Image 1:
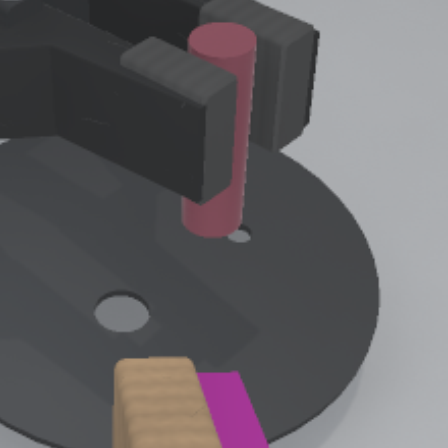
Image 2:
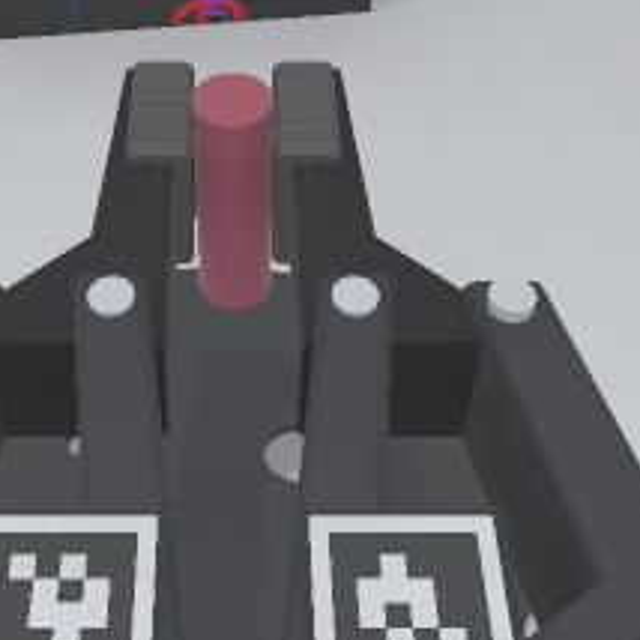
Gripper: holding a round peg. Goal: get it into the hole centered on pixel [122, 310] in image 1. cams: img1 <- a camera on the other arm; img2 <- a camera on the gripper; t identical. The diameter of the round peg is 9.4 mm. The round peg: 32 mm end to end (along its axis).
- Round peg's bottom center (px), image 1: (211, 218)
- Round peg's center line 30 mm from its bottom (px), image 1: (221, 51)
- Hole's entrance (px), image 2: (299, 452)
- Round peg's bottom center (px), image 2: (235, 281)
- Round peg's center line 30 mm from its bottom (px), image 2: (232, 111)
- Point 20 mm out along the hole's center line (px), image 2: (306, 349)
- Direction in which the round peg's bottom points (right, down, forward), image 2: [0.01, 0.73, 0.68]
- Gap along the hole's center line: 23.0 mm
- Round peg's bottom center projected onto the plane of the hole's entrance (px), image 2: (233, 399)
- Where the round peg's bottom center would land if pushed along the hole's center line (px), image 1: (196, 313)
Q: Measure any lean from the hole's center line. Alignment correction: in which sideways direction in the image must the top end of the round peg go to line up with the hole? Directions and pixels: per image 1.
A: Right
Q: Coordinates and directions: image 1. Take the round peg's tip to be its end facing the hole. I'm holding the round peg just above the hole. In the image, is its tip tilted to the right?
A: Yes
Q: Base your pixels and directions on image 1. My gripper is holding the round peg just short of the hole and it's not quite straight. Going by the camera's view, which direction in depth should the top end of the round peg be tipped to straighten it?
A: Toward the camera
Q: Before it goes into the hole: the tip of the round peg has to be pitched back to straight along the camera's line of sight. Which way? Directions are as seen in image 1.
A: Away from the lens
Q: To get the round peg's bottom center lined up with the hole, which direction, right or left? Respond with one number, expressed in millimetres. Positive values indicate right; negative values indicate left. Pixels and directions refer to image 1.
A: -12.8
